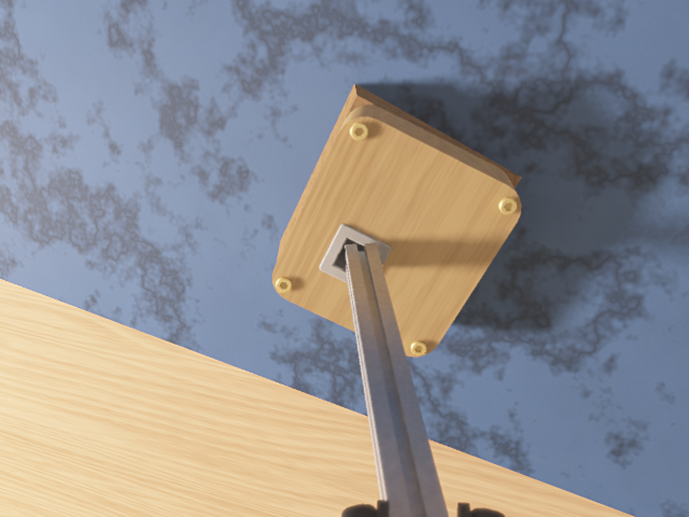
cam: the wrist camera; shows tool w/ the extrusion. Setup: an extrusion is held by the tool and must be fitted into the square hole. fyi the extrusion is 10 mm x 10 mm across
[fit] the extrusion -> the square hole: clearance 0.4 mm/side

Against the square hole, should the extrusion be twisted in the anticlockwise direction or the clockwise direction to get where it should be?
clockwise

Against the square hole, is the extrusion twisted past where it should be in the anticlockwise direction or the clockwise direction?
anticlockwise

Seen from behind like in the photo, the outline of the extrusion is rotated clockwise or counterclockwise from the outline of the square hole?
counterclockwise

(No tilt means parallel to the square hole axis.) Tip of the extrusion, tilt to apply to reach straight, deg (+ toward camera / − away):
-2°

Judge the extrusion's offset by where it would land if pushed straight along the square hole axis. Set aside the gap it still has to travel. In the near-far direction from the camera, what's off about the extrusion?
It's too near the camera.

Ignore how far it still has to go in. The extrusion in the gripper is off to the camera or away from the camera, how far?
To the camera, 2 mm.

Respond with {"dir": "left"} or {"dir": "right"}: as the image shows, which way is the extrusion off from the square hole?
{"dir": "right"}

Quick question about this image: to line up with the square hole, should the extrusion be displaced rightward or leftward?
It should be displaced leftward.

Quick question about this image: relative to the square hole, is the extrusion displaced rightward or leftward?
It's displaced rightward.

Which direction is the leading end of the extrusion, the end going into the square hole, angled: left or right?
left

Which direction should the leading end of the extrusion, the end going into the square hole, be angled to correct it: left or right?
right

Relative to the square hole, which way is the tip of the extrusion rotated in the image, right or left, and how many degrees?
Left, 10 degrees
